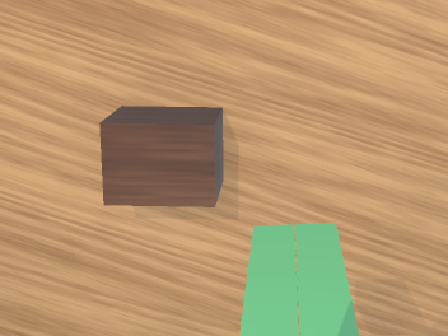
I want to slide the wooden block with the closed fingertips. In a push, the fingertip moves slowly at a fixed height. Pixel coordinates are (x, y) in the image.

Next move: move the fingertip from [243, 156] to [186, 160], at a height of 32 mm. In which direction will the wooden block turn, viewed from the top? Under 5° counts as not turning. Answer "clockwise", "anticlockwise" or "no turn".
no turn
